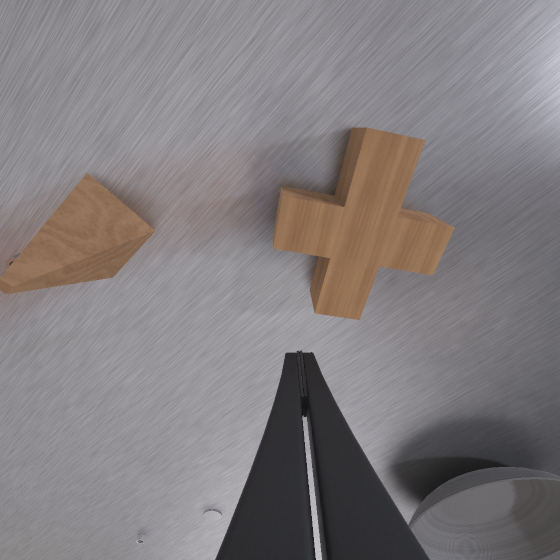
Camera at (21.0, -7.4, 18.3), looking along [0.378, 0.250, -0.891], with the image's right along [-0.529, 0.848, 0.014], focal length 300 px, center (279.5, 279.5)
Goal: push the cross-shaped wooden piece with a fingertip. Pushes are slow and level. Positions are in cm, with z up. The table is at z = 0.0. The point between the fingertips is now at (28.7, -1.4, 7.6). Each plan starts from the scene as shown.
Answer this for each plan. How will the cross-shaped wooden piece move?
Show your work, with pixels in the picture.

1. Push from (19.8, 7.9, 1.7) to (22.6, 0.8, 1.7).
Center of mass: (356, 229)
Path: (501, 259) to (381, 237)
Looking along the push, its line passes 0.1 cm left of the center of mass.
That leaves almost no lever to turn it.
Answer: It slides along with almost no turn.

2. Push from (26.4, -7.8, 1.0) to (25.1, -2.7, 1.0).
Center of mass: (356, 229)
Path: (220, 211) to (306, 236)
Looking along the push, its line passes 1.4 cm right of the center of mass.
Pushing on the right turns it counterclockwise.
Answer: It slides, and turns counterclockwise by about 10° (seen from above).

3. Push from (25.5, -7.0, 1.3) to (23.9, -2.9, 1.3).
Center of mass: (356, 229)
Path: (239, 206) to (316, 220)
Looking along the push, its line passes 0.1 cm left of the center of mass.
That leaves almost no lever to turn it.
Answer: It slides along with almost no turn.

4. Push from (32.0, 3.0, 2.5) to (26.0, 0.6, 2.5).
Center of mass: (356, 229)
Path: (320, 366) to (345, 285)
Looking along the push, its line passes 0.1 cm right of the center of mass.
That leaves almost no lever to turn it.
Answer: It slides along with almost no turn.
